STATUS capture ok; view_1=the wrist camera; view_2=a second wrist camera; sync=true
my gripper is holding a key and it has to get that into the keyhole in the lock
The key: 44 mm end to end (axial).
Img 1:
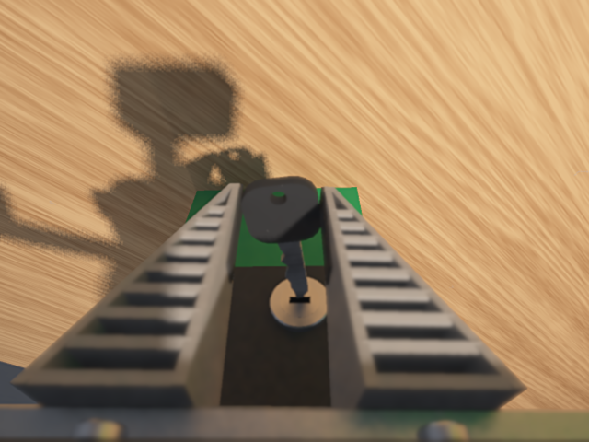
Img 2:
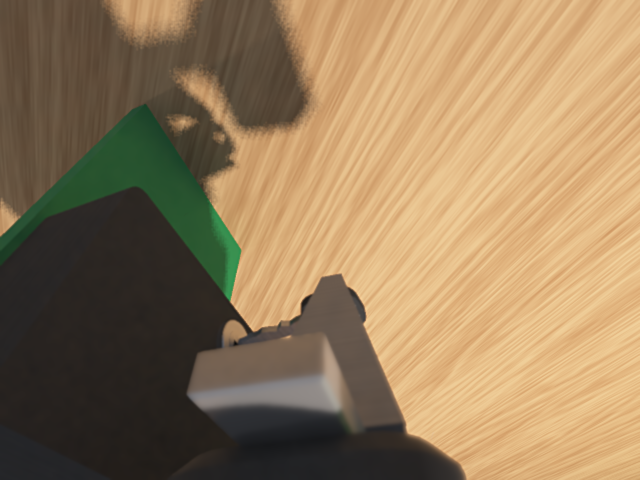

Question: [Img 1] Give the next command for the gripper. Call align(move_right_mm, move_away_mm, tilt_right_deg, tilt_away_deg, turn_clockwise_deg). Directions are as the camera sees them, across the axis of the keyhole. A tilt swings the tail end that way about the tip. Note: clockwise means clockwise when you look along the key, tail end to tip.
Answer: align(0.1, -1.8, 5, -1, 1)

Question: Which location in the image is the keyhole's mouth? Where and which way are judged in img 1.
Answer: (299,299)

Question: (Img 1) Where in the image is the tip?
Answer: (299,294)

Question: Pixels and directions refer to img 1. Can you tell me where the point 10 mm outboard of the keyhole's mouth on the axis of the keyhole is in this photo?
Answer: (298,280)

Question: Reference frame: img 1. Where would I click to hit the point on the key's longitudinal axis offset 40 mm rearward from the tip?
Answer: (278,193)

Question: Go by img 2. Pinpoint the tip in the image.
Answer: (239,343)

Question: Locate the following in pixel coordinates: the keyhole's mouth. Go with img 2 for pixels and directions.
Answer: (238,348)

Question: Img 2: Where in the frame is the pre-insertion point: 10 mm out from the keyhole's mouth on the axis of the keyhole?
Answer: (265,341)

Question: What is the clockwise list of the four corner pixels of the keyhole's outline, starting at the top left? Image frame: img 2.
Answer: (234,339), (243,350), (242,356), (232,345)

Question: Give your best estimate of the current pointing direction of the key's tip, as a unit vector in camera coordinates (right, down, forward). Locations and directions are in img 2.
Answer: [-0.91, 0.35, 0.24]

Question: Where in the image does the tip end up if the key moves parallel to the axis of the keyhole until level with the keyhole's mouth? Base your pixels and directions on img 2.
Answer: (238,343)

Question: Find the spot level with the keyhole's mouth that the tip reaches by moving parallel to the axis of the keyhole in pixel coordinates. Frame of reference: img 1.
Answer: (299,295)

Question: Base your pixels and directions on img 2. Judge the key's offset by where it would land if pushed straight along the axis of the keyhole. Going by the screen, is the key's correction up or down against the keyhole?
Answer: The correction is down on the screen.

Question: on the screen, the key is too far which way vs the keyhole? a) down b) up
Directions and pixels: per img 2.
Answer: b
